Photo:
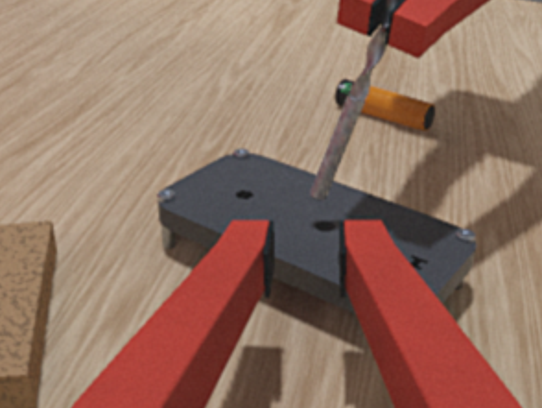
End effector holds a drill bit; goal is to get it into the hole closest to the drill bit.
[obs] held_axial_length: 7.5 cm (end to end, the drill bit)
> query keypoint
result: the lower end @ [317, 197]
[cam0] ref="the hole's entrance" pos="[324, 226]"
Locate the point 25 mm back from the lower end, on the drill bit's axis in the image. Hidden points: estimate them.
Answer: [346, 124]
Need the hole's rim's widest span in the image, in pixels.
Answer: 21
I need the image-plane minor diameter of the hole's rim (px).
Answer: 11
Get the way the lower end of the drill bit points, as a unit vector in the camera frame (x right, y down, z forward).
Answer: [-0.35, 0.85, 0.39]
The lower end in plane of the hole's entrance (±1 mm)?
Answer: No
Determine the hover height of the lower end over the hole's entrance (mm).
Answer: 10
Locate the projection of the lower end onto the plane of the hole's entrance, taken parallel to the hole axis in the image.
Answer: [315, 223]
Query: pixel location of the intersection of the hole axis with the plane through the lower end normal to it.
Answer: [326, 200]
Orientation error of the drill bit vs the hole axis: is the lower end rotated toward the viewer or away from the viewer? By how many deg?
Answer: 9° toward
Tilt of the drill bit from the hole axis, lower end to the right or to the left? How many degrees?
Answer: 17° left
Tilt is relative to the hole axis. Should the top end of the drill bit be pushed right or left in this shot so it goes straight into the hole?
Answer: Left.
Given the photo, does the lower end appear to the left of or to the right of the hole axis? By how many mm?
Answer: 3 mm left
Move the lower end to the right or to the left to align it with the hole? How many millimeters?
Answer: 3 mm right
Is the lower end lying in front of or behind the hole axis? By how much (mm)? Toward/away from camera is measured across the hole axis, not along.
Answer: 1 mm behind
